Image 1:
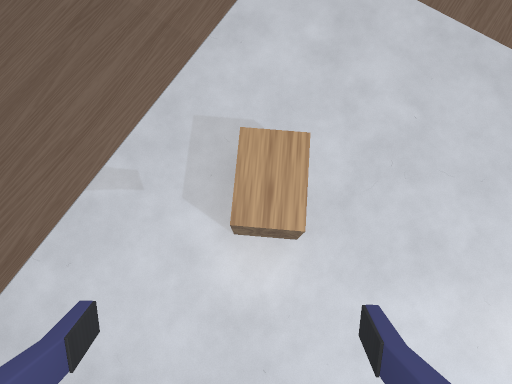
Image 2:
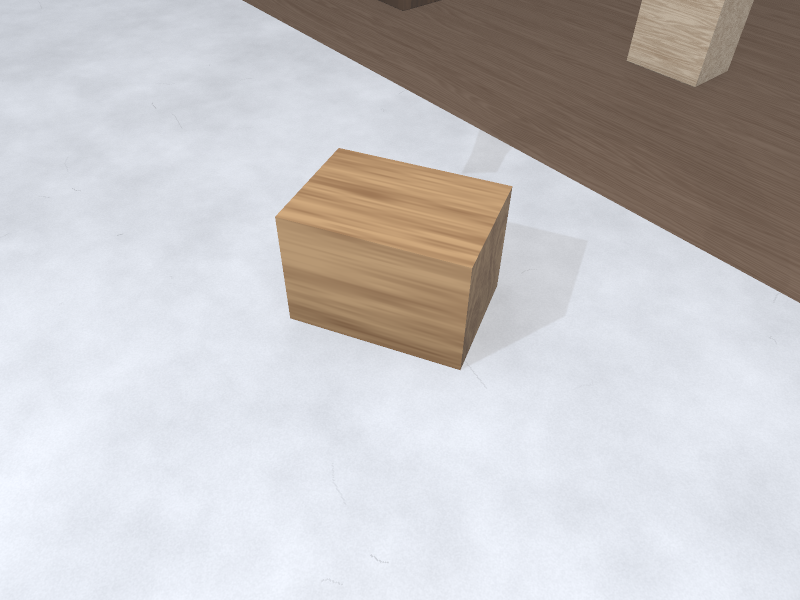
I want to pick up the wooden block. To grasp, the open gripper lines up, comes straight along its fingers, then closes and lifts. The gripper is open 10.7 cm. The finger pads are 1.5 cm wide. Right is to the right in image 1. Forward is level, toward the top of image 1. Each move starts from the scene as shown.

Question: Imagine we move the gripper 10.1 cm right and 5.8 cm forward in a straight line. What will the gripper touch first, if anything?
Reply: Nothing

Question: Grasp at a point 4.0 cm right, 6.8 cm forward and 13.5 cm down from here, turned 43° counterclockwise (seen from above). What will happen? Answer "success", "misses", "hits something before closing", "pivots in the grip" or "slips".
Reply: slips

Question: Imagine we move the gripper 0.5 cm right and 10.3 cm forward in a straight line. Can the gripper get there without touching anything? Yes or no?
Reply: Yes
